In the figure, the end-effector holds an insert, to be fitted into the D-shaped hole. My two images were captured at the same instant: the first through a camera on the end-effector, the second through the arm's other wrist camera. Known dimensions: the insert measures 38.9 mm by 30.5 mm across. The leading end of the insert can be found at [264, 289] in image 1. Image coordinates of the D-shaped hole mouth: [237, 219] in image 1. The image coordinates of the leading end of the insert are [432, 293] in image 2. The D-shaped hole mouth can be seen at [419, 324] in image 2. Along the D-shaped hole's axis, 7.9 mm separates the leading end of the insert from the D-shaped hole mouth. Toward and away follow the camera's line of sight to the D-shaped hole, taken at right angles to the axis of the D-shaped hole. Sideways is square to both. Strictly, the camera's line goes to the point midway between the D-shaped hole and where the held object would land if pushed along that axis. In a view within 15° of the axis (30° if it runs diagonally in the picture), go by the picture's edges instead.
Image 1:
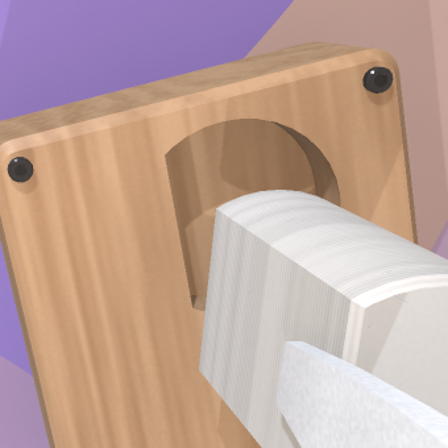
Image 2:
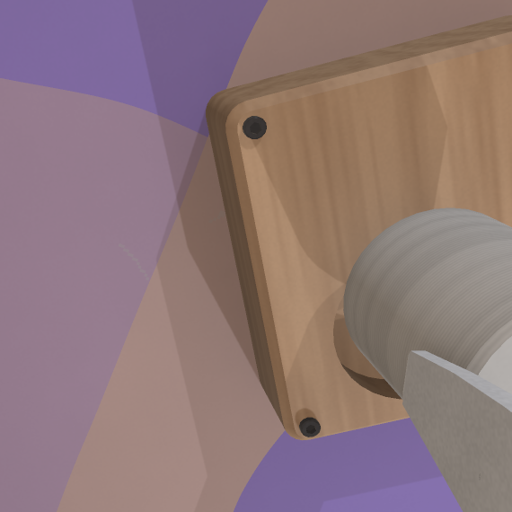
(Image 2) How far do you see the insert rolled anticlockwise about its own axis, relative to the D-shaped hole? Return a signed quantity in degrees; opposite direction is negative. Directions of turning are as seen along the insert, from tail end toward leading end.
-15
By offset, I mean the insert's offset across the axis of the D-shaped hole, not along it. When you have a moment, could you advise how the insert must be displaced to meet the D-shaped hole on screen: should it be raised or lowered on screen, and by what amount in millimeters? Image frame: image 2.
Lowered, 7.0 mm
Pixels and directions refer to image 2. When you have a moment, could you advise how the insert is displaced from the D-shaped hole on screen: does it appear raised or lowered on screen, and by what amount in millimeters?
Raised, 7.0 mm
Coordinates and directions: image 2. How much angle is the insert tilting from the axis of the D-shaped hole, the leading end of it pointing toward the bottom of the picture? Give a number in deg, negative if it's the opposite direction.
0
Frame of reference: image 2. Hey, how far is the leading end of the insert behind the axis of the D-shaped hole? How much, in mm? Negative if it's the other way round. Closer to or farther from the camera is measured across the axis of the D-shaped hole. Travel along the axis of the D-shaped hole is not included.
-9.1
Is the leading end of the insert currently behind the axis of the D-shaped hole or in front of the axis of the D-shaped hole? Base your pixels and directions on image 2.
in front
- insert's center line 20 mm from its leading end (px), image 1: [323, 336]
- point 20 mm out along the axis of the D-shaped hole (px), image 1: [288, 253]
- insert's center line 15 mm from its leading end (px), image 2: [473, 324]
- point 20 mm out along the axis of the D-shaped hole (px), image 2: [470, 368]
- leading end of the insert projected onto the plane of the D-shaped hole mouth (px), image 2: [414, 279]
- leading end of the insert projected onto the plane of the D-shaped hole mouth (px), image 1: [245, 273]
